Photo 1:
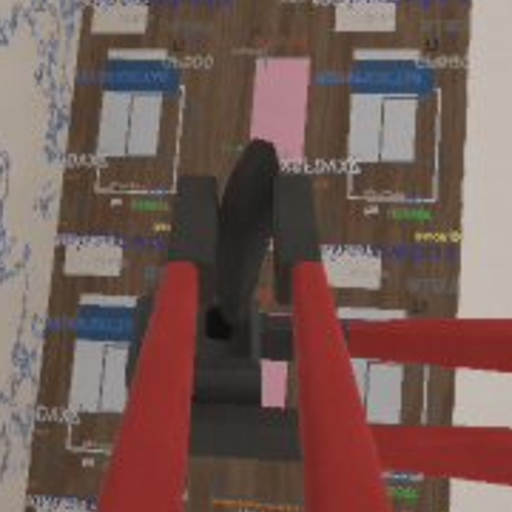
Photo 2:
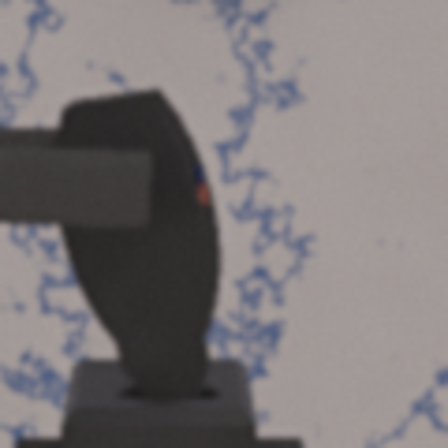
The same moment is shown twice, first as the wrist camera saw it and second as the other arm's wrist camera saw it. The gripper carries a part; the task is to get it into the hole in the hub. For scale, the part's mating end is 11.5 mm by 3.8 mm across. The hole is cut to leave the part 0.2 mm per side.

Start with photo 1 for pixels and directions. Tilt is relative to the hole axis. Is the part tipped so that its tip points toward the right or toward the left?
Its tip points toward the left.

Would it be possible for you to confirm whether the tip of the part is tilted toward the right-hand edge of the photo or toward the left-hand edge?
It is tilted toward the left-hand edge.

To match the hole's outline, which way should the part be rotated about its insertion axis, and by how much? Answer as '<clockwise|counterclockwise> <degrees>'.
counterclockwise 20

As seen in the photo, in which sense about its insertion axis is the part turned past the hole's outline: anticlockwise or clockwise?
clockwise

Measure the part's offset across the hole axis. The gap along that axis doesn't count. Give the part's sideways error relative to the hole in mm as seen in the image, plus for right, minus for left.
+3 mm

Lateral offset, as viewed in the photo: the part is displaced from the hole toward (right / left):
Right

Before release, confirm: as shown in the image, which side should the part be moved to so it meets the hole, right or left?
Left

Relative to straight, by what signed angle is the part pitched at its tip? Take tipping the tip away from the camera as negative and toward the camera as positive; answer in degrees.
-12°

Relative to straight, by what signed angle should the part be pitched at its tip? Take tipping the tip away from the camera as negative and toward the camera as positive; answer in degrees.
+12°

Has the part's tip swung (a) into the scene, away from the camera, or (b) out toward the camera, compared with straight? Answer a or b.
a

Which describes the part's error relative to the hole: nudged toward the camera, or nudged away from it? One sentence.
It's nudged away from the camera.

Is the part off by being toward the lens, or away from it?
Away from the lens, 1 mm.

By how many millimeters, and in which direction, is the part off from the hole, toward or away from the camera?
1 mm away from the camera
